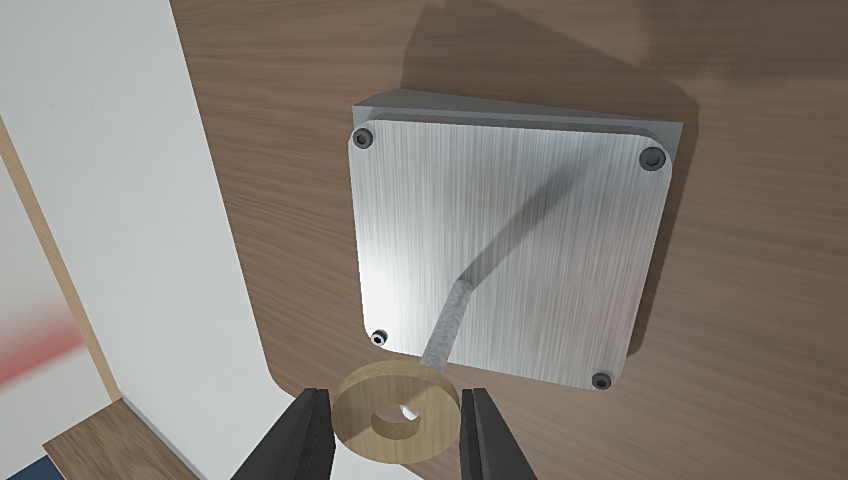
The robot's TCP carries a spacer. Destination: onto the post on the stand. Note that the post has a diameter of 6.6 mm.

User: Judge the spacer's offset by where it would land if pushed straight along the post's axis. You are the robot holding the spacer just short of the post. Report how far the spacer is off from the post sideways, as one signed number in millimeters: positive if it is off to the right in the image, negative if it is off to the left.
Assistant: -3.7 mm
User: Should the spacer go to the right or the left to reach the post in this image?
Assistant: The right
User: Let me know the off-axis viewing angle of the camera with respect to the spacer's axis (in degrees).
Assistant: 49°
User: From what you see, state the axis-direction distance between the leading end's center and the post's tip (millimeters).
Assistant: 4.8 mm
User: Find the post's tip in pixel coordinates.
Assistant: [412, 413]
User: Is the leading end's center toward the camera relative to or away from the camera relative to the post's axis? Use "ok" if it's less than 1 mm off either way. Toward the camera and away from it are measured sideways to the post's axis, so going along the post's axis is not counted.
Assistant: toward
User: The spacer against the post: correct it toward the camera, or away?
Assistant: away
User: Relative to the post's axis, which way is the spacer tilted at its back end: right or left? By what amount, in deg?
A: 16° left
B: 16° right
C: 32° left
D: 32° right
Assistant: B
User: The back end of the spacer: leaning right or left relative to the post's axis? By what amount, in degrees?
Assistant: right, 16°
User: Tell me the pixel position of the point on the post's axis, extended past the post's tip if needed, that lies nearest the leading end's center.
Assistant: [406, 430]
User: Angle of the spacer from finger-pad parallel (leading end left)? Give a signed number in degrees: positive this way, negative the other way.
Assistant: 0
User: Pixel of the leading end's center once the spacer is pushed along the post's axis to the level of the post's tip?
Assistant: [404, 389]
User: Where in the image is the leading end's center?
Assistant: [397, 406]
